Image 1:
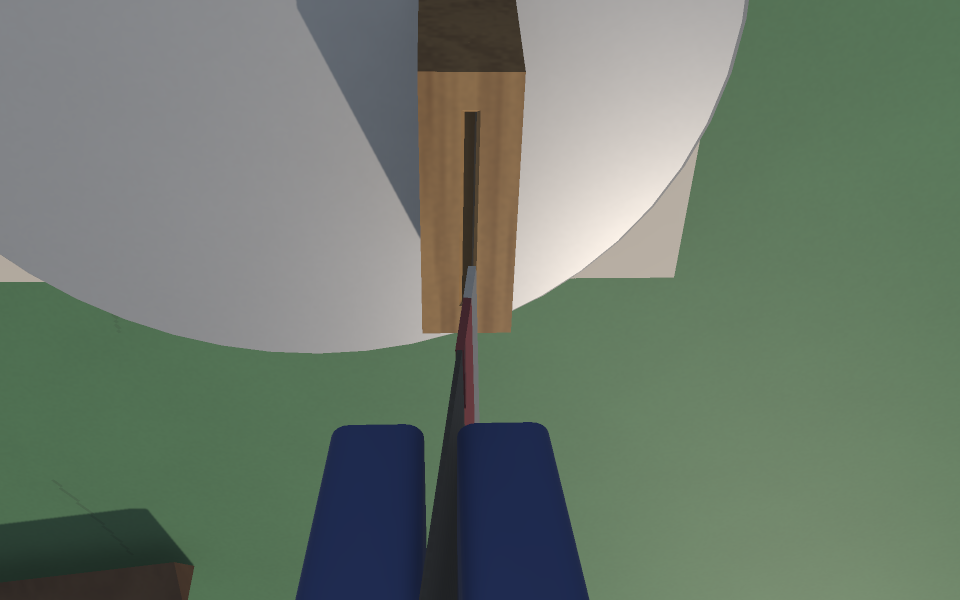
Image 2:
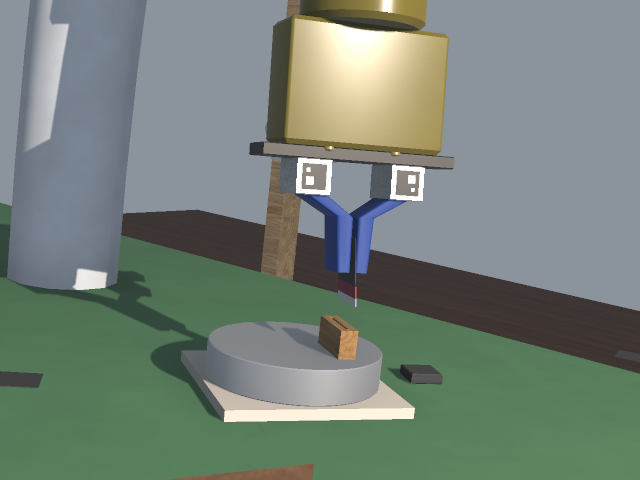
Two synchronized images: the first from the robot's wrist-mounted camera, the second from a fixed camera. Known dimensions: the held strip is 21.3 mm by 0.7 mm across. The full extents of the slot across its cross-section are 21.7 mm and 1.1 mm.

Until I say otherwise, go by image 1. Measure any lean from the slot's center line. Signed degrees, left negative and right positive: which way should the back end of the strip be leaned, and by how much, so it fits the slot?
+7°
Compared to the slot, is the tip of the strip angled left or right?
Right.
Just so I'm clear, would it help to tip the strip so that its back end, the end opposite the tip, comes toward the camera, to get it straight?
No
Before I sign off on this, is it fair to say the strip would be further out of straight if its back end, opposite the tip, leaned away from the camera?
No
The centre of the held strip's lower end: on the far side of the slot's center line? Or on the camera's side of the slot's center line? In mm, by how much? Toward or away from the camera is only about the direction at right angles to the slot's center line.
Far side, 6.7 mm
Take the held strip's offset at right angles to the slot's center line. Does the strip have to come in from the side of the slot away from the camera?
Yes
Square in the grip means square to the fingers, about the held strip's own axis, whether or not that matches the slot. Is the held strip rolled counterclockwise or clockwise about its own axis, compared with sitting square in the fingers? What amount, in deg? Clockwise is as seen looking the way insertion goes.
Counterclockwise, 2°
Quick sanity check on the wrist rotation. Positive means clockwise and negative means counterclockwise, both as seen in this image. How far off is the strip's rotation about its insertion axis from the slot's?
-2°
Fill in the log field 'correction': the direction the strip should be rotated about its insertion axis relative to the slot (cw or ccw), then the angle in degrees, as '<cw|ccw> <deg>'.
cw 2
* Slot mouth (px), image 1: (468, 215)
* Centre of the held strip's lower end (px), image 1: (474, 361)
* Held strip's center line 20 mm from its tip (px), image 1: (449, 550)
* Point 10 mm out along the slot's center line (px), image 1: (472, 286)
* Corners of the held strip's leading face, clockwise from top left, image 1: (468, 268), (476, 268), (479, 442), (472, 441)
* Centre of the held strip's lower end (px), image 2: (347, 302)
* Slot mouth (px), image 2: (339, 323)
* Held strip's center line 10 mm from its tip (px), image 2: (346, 282)
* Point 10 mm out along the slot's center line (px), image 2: (341, 303)
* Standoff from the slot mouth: 12.3 mm
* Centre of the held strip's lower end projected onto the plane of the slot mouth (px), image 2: (344, 326)
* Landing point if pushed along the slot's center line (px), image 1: (470, 271)
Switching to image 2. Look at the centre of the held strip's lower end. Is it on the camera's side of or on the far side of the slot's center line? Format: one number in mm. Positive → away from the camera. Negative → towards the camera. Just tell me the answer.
-6.1
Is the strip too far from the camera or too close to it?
Too close to the camera, by 6.1 mm.
